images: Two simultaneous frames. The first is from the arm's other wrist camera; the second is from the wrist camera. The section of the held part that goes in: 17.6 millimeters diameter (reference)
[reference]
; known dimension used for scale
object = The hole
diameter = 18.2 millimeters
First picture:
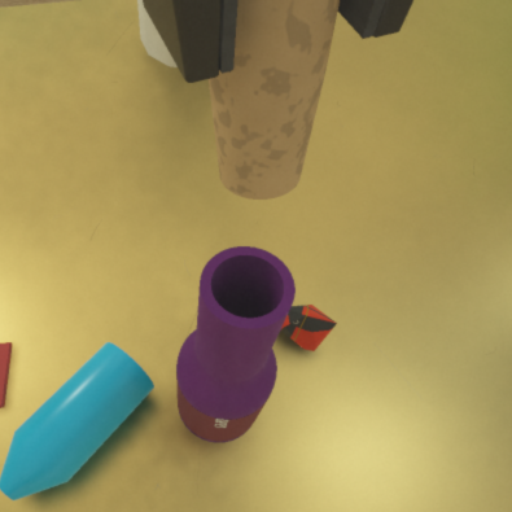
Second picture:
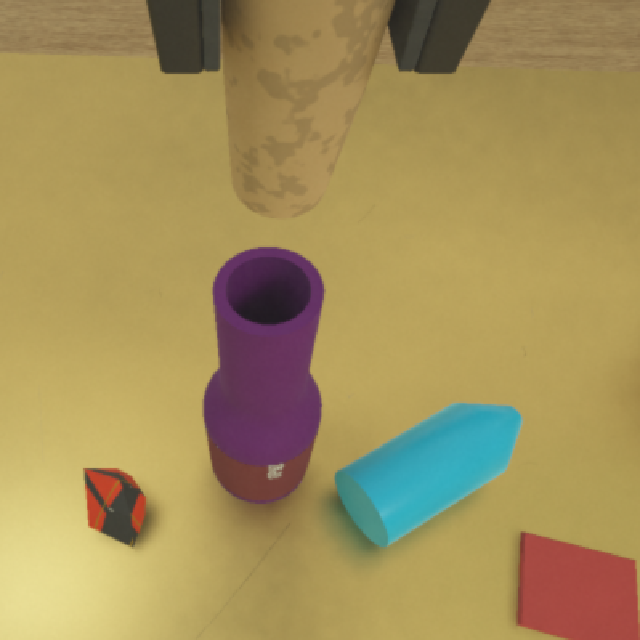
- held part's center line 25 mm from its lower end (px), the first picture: [268, 21]
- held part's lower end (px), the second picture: [279, 178]
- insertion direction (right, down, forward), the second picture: [0.04, 0.47, 0.88]
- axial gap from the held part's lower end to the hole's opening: 33.4 mm
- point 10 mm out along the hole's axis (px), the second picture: [269, 257]
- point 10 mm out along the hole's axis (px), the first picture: [253, 262]

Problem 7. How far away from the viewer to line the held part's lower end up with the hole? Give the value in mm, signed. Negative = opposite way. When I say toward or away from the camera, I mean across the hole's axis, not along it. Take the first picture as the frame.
-3.4

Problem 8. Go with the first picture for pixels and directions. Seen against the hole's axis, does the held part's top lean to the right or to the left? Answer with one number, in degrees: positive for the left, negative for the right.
7

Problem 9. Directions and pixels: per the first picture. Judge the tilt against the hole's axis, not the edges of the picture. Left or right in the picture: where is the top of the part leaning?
Left
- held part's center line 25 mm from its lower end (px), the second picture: [301, 26]

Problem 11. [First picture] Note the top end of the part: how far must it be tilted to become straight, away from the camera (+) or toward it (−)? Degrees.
-6°
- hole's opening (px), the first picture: [247, 285]
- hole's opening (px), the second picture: [268, 289]
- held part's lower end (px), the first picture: [259, 172]
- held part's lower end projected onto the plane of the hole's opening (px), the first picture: [239, 271]
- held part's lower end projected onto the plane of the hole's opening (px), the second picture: [271, 306]

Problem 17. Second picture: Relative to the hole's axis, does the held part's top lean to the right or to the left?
right

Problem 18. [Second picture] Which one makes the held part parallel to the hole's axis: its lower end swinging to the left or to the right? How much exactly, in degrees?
right, 3°
